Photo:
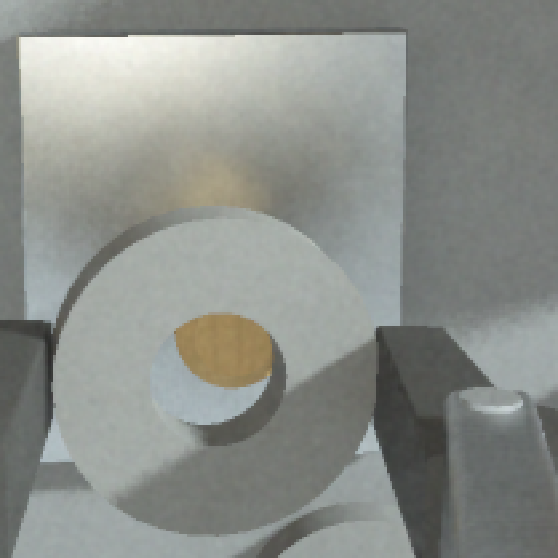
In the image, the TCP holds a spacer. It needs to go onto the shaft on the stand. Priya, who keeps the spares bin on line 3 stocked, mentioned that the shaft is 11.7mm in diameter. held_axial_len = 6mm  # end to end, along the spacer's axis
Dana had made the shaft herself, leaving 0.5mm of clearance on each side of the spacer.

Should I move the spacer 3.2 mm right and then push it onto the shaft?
Not yet. Tilt the spacer's rear end 5 degrees left, pivoting on its leading end. Then make that move, and guide it straight on.
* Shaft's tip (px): (235, 337)
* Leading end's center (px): (207, 360)
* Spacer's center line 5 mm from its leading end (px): (216, 376)
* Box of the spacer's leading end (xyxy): [49, 205, 361, 510]
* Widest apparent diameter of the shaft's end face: 82 px
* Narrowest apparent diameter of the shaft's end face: 78 px
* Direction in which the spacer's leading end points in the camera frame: [-0.14, -0.19, 0.97]
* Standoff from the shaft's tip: 4.2 mm
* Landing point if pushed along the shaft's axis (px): (204, 348)
